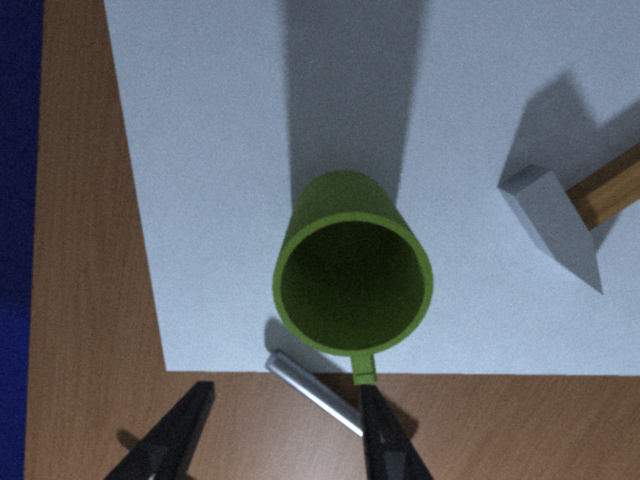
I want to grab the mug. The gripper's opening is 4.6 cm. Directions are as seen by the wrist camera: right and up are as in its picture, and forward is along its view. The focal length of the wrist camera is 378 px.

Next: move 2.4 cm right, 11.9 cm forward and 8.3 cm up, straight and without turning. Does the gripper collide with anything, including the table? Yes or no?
Yes

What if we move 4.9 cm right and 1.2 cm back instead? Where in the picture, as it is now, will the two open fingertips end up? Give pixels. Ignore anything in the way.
(372, 405) and (532, 409)

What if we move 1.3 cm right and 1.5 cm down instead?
(255, 435) and (399, 438)

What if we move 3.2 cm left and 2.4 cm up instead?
(115, 312) and (259, 316)

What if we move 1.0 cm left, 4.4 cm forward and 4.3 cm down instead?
(220, 448) and (325, 450)
